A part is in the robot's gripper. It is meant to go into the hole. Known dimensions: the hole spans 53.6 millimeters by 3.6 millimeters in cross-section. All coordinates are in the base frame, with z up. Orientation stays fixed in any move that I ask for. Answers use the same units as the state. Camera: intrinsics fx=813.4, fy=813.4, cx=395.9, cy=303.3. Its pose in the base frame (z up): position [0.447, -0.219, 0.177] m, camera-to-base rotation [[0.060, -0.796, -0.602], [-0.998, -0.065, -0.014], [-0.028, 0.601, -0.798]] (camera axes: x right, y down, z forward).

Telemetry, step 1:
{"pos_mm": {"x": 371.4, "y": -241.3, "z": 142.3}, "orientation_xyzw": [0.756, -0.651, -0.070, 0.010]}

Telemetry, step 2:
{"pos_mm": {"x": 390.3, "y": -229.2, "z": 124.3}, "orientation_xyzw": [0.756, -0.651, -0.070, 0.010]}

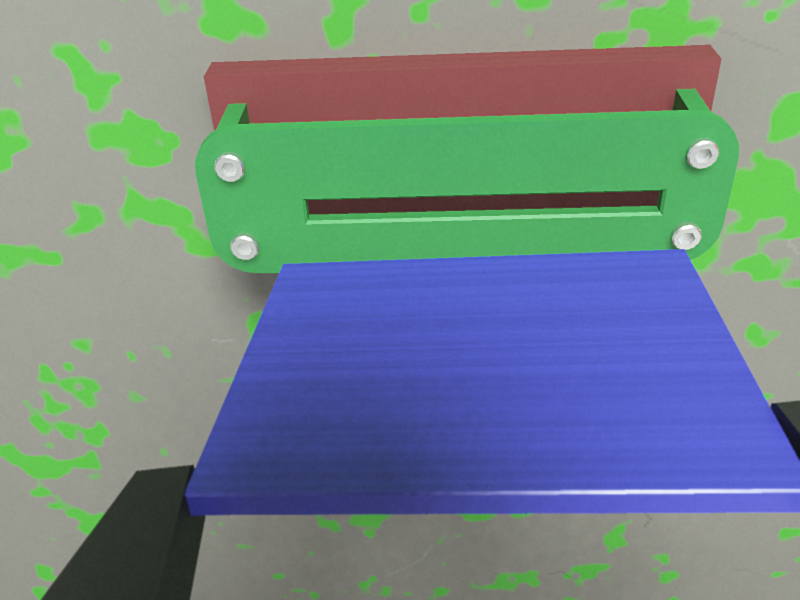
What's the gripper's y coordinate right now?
-229.2
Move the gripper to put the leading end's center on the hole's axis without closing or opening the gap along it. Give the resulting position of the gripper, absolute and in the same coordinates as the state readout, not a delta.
{"x": 388.7, "y": -230.8, "z": 124.3}
